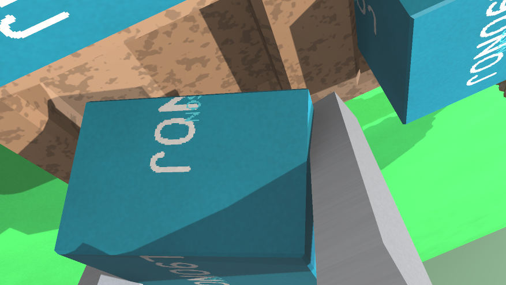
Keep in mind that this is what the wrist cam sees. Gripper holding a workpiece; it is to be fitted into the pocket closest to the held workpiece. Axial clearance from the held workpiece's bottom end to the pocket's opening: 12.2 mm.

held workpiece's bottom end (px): [224, 141]
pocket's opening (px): [178, 107]
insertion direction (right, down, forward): [-0.35, -0.82, 0.45]
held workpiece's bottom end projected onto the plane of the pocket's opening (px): [208, 99]

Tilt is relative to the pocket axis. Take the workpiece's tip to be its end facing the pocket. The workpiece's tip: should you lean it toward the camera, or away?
away

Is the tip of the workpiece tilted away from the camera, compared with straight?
No

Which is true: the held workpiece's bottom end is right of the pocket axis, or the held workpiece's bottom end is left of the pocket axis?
right

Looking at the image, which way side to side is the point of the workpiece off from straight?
Right

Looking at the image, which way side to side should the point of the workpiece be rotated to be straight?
Left

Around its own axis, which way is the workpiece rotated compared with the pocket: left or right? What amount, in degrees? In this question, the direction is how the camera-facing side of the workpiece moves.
0 degrees

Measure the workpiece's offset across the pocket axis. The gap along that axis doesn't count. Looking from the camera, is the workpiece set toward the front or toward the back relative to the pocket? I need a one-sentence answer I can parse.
It is set toward the back.

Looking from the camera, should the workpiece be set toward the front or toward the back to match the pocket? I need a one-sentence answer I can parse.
It should be set toward the front.

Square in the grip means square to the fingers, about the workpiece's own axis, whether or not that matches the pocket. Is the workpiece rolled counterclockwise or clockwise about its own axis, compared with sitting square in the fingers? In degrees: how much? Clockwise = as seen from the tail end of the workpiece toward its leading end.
23 degrees clockwise

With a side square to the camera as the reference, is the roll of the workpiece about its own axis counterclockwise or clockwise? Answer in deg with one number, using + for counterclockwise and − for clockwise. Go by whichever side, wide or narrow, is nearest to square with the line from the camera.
+18
